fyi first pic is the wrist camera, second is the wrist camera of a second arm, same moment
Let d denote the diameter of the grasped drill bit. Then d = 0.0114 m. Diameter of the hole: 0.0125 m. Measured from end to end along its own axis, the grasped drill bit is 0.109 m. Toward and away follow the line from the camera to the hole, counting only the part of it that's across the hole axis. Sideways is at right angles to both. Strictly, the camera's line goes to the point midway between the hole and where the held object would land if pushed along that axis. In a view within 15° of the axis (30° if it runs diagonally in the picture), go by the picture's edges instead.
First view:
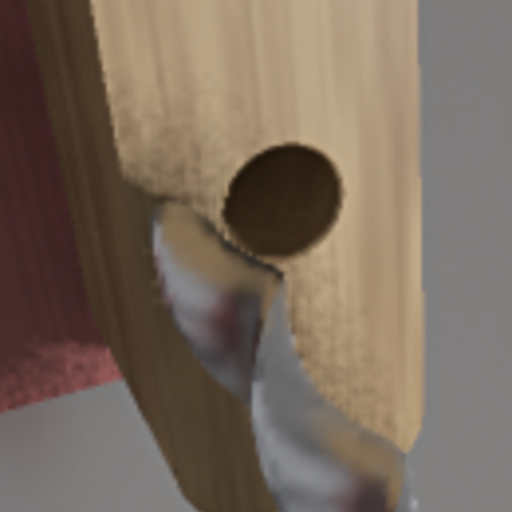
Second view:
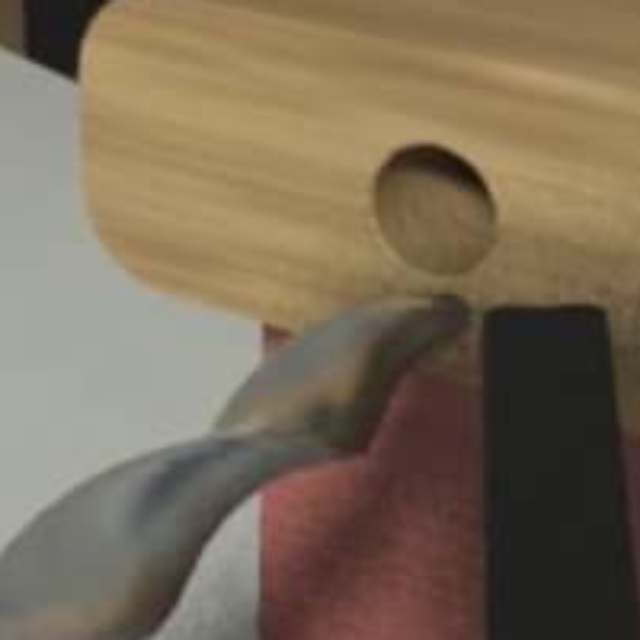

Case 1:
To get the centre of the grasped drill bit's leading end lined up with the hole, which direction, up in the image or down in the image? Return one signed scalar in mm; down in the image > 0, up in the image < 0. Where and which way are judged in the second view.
-7.5
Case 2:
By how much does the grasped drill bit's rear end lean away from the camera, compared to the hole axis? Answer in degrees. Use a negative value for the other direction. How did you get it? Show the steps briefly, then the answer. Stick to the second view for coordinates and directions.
Leading end at [420, 323]
50 mm back along its center line: [60, 603]
If it were straight, that would be at [60, 603]
The difference has a component of 0.0 px towards the camera
At about 9.83 px/mm, that's 0.0 / 9.83 = 0.0 mm
Its rear end leans asin(0.0 / 50) = 0° that way
=> 0
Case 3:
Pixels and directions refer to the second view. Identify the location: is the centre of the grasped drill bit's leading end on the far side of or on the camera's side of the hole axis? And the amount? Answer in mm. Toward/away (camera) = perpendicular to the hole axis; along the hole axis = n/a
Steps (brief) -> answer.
The second view: leading end at [420, 323], hole at [431, 213]
The first view: leading end at [193, 240], hole at [283, 204]
Let g be the gap along the axis, d the offset away from the second view's camera, and s the offset downward in the second view
s ≈ 7.5 mm
In the second view it looks 6.3 mm out along the axis: 0.56 g + 0.83 d - 0.04 s = 6.3
In the first view it looks -2.5 mm out along the axis: 0.57 g - 0.78 d + 0.26 s = -2.5
Solving: g = 1.6 mm, d = 6.9 mm
=> Far side, 6.9 mm
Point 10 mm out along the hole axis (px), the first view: [318, 254]
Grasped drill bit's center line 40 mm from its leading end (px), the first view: [341, 481]
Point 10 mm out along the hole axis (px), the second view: [375, 250]
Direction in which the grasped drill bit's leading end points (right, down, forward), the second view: [0.47, -0.32, 0.82]
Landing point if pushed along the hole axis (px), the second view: [429, 316]
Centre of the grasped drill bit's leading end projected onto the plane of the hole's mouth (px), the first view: [188, 233]
